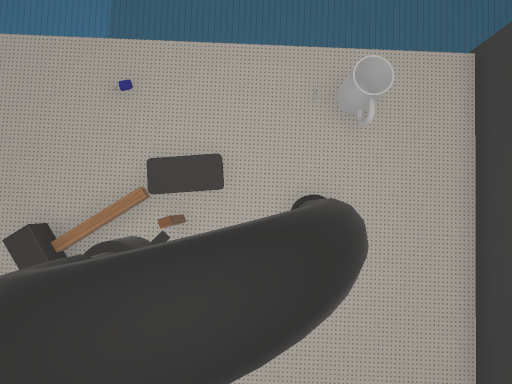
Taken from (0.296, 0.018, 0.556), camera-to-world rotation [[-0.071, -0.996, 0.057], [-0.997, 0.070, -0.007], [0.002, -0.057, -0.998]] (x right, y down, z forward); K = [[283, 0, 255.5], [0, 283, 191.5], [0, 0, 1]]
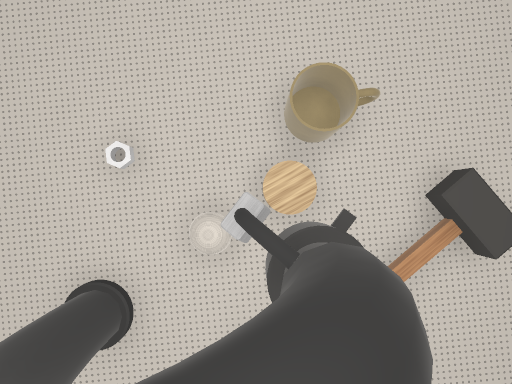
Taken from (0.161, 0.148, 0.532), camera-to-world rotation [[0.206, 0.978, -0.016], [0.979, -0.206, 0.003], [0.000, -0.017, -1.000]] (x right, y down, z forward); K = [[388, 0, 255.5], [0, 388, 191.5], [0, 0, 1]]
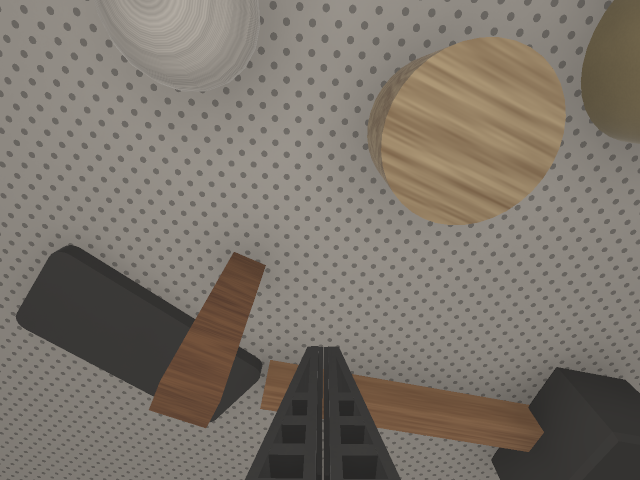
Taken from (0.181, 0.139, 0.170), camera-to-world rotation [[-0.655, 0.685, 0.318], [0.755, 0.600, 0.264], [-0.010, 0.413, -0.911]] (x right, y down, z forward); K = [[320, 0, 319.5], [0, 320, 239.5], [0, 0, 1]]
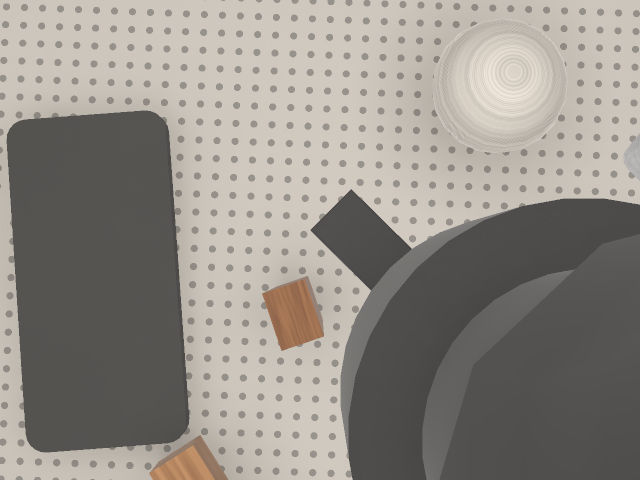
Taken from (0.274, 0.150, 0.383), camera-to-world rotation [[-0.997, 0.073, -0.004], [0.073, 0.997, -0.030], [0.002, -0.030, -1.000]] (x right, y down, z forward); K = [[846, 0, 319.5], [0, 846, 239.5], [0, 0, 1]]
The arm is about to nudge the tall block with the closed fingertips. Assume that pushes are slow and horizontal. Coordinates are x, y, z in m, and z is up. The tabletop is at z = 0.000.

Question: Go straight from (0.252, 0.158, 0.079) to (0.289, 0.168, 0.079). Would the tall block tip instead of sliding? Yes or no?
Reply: Yes
